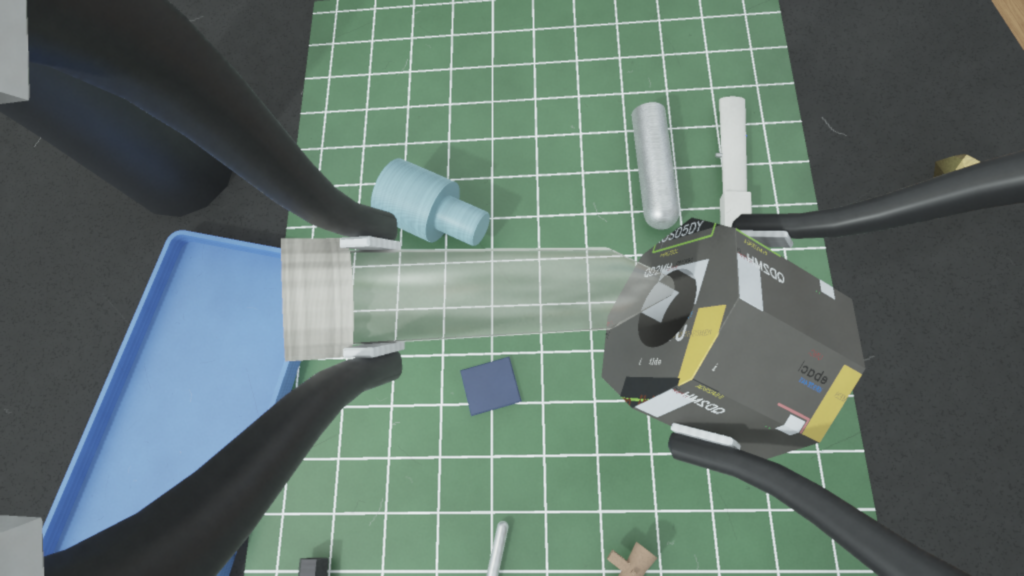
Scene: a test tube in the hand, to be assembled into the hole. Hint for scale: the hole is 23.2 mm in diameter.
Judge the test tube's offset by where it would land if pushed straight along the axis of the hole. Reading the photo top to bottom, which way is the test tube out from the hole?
Toward the top
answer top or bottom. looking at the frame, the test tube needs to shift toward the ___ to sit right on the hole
bottom
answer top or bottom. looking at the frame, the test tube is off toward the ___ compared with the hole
top
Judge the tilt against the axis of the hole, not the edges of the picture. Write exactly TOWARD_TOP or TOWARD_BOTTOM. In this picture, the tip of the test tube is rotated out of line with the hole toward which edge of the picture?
TOWARD_TOP
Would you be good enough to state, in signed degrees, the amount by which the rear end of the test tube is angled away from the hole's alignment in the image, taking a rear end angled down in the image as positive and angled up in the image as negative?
+26°
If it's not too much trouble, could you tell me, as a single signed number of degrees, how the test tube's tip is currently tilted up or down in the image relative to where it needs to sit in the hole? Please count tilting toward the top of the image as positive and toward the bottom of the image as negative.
+26°
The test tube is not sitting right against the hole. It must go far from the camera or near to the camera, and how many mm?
Far from the camera, by 8 mm.
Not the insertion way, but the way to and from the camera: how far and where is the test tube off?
8 mm too close to the camera
